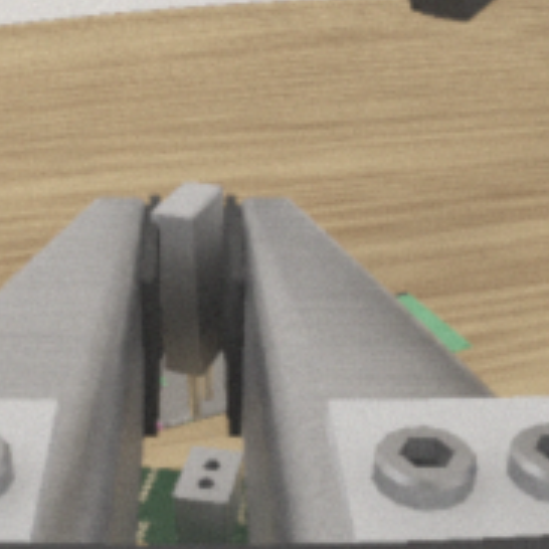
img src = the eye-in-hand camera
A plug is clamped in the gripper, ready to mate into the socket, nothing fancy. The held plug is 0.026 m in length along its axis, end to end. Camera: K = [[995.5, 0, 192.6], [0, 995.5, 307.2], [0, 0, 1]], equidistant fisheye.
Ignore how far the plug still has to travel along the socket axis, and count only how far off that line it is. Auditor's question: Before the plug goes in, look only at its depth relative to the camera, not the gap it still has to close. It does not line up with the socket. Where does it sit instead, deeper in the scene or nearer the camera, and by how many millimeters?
Deeper in the scene, 1 mm
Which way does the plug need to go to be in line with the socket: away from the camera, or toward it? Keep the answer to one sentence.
It needs to go toward the camera.
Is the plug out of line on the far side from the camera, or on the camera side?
On the far side from the camera, 1 mm.
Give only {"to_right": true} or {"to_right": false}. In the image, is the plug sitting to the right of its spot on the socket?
{"to_right": false}
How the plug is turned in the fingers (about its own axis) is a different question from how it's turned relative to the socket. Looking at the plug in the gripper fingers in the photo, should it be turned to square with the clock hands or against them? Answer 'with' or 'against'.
against
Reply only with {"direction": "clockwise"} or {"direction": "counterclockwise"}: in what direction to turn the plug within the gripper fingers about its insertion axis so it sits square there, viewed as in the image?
{"direction": "counterclockwise"}
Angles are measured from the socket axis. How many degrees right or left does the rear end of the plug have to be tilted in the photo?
2° right.
